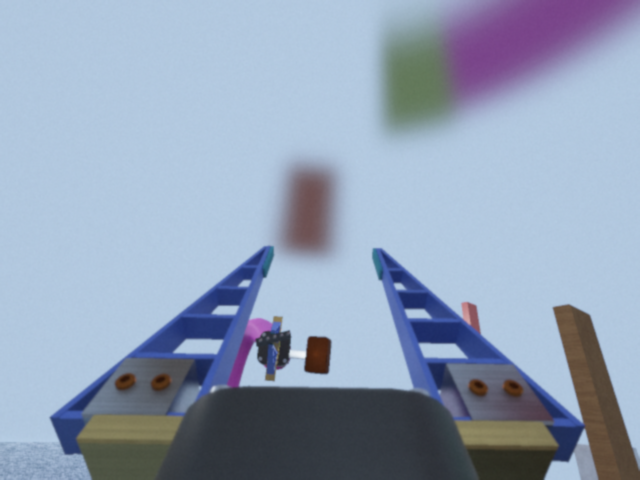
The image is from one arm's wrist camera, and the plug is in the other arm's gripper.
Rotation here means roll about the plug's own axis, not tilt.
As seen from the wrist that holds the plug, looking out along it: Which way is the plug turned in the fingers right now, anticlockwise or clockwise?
Clockwise
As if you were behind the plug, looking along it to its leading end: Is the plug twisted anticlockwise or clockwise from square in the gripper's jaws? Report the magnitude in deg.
19.4° clockwise
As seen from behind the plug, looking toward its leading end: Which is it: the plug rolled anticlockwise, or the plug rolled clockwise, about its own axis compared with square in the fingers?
Clockwise
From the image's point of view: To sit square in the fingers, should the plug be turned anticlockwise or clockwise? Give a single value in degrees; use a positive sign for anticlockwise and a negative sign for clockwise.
-19.4
